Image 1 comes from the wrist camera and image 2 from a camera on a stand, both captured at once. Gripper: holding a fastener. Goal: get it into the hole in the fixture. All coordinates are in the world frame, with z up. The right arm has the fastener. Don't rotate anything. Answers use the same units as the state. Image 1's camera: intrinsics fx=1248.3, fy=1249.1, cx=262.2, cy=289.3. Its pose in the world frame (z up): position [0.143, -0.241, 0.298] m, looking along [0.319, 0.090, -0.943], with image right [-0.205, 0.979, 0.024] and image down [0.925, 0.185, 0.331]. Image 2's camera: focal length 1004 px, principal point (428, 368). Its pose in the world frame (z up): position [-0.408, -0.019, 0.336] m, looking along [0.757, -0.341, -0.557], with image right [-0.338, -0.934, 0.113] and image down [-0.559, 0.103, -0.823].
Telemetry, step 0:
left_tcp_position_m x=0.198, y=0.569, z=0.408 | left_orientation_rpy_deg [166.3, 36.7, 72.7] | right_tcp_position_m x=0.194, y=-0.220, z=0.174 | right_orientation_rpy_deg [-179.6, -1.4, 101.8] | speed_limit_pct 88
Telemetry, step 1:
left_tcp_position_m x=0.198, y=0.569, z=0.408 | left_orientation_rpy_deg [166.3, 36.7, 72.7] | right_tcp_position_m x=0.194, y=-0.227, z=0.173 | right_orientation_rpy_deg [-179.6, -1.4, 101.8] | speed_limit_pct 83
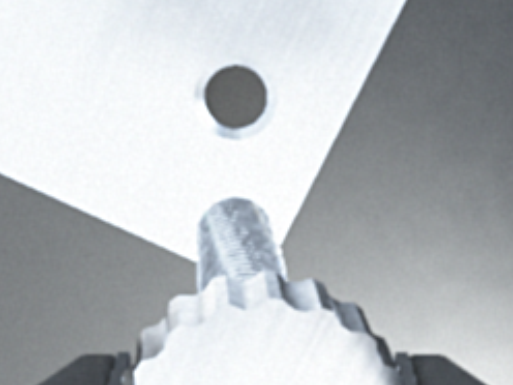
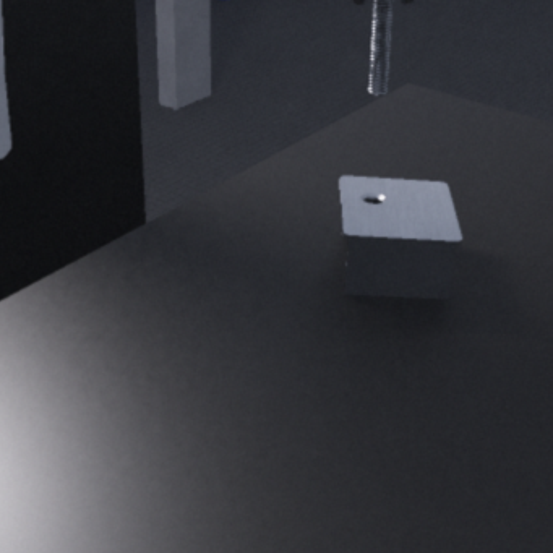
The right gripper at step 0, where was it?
x=0.194, y=-0.220, z=0.174
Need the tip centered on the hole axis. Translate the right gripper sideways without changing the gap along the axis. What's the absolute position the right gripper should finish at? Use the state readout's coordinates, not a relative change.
x=0.187, y=-0.228, z=0.173
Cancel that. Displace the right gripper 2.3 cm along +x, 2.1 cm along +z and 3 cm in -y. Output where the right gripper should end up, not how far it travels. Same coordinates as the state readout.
x=0.217, y=-0.257, z=0.194
